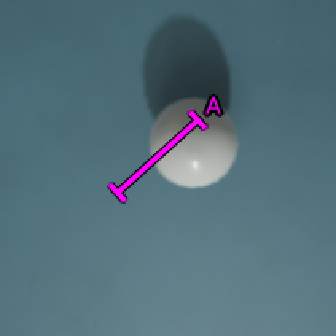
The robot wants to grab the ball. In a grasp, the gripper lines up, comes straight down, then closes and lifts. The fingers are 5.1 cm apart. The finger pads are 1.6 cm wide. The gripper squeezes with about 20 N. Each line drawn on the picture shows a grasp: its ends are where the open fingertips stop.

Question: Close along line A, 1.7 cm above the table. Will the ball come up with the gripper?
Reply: No.
